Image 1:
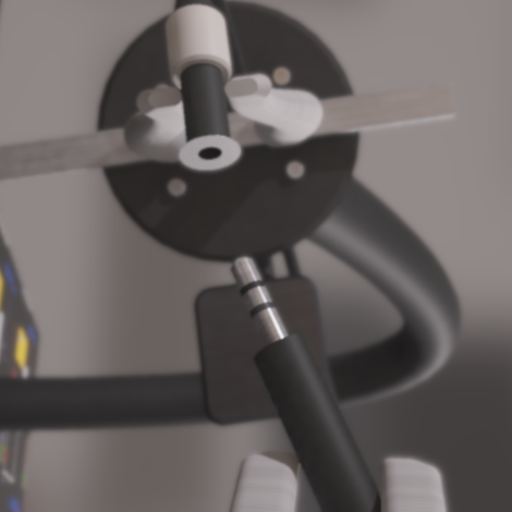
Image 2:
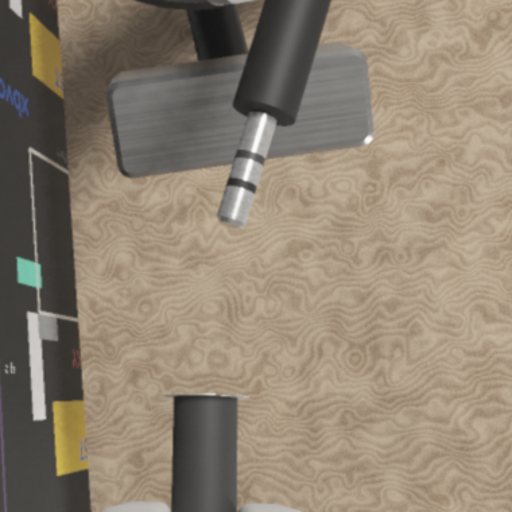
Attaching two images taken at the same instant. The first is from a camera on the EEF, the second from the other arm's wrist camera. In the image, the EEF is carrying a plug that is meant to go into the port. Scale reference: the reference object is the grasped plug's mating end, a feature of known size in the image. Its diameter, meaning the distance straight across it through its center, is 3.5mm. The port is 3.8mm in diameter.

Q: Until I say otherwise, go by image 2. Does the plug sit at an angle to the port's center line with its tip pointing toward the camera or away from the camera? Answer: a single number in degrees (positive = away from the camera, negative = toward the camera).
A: 2.2
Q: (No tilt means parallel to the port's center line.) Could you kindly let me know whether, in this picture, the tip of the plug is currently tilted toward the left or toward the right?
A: The tip is tilted toward the left.
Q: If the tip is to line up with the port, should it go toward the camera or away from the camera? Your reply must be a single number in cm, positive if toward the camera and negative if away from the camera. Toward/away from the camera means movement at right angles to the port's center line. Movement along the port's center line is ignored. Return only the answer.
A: 0.1
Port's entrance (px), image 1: (210, 153)
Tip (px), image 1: (239, 261)
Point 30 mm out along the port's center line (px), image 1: (231, 334)
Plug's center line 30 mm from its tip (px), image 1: (330, 457)
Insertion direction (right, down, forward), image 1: [-0.15, -0.87, 0.46]
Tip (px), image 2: (229, 225)
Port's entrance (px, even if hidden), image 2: (205, 397)
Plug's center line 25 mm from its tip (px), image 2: (289, 29)
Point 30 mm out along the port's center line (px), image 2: (209, 136)
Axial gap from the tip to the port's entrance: 2.0 cm
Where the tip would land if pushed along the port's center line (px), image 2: (227, 397)
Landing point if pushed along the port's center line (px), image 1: (225, 148)
